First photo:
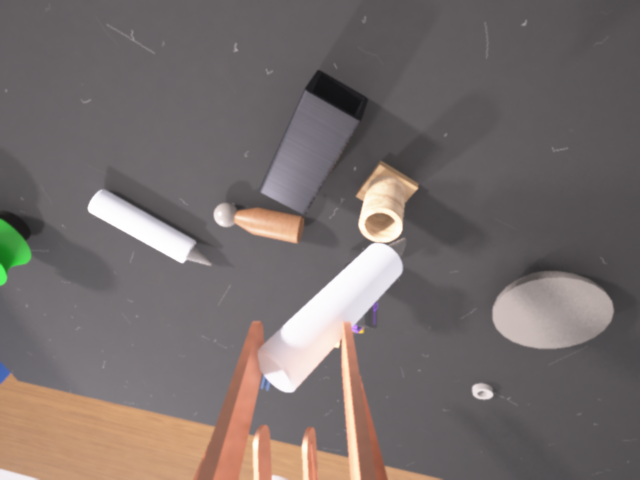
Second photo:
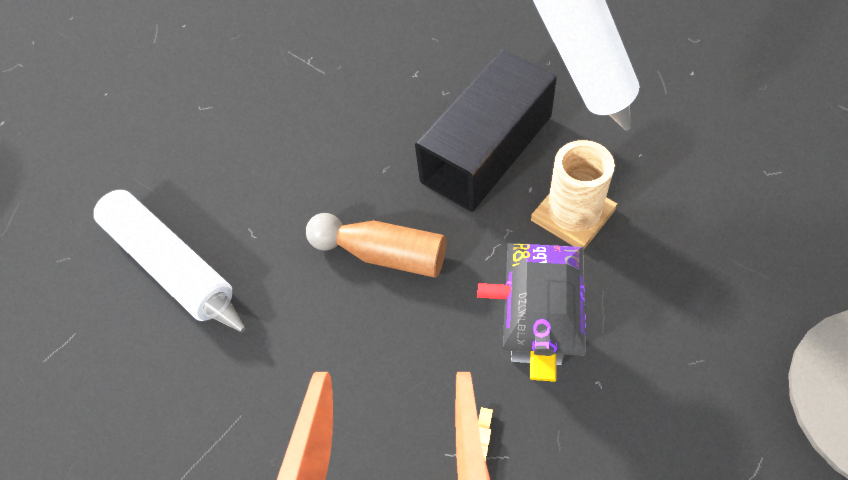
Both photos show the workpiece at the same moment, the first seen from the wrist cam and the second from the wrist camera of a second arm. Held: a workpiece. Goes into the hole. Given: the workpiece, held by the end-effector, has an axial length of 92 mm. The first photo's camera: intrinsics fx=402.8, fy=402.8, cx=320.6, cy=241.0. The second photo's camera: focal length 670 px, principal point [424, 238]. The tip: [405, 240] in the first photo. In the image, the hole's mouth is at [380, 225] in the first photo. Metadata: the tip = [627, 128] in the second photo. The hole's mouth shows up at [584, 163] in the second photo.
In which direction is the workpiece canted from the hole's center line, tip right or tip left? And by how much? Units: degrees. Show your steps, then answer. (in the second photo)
Tip at [627, 128]
50 mm back along its center line: [582, 28]
If it were straight, that would be at [658, 21]
The difference has a component of 72.2 px left
At about 3.28 px/mm, that's 72.2 / 3.28 = 22.0 mm
Its tail end leans asin(22.0 / 50) = 26° that way, so its tip points right
Answer: 26 deg right
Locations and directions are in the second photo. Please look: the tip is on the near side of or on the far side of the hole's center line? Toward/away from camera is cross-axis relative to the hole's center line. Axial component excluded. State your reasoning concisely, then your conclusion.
The second photo: tip at [627, 128], hole at [584, 163]
The first photo: tip at [405, 240], hole at [380, 225]
Let g be the gap along the axis, d the offset away from the second photo's camera, and s the offset to the right in the second photo
s ≈ 12.3 mm
In the second photo it looks 15.5 mm out along the axis: 0.61 g + 0.79 d - 0.03 s = 15.5
In the first photo it looks 5.0 mm out along the axis: 0.61 g - 0.79 d + 0.07 s = 5.0
Solving: g = 16.4 mm, d = 7.4 mm
Answer: far side
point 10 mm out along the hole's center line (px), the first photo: [378, 237]
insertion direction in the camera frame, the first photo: [0.21, -0.63, 0.74]
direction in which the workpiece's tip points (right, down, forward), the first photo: [0.62, -0.50, 0.60]
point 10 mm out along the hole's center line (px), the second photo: [587, 147]
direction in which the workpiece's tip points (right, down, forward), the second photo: [0.50, 0.52, 0.70]
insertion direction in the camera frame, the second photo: [0.07, 0.51, 0.86]
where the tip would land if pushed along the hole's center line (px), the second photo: [619, 155]
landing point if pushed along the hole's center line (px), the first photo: [406, 220]
